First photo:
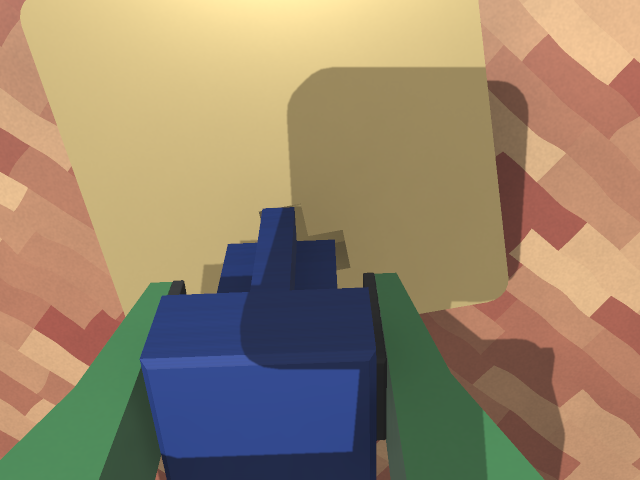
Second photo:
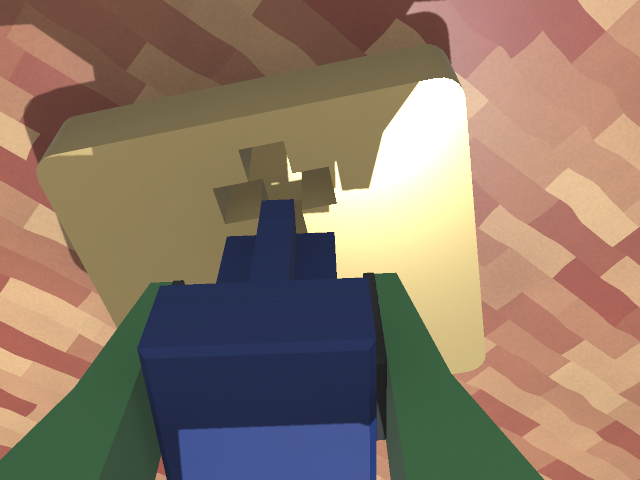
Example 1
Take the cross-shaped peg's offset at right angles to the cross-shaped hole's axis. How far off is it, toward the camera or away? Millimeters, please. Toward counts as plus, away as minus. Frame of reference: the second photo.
-6 mm

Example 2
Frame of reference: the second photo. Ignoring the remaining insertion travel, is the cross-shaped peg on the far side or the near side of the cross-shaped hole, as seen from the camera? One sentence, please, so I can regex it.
It is on the far side.

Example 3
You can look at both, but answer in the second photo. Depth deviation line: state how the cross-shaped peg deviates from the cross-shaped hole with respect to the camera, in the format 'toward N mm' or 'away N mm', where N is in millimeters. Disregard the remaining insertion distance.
away 6 mm

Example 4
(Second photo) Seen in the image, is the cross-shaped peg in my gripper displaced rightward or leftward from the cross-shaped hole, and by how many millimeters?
Rightward, 2 mm

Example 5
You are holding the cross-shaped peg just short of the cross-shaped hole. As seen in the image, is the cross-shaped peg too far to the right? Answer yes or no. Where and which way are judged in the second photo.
Yes

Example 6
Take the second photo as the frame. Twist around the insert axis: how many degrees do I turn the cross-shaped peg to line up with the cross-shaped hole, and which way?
9°, counterclockwise

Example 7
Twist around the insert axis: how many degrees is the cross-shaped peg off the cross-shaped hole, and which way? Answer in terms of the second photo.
9°, clockwise

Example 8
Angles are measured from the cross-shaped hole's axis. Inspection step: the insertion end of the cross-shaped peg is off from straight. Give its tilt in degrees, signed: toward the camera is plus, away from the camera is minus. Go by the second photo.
-7°

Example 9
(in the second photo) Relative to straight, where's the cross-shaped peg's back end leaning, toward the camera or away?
It's leaning toward the camera.

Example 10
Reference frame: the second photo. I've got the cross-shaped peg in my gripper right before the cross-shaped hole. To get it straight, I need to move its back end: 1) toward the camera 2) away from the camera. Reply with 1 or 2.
2

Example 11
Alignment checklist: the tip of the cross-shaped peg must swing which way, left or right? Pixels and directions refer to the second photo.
left
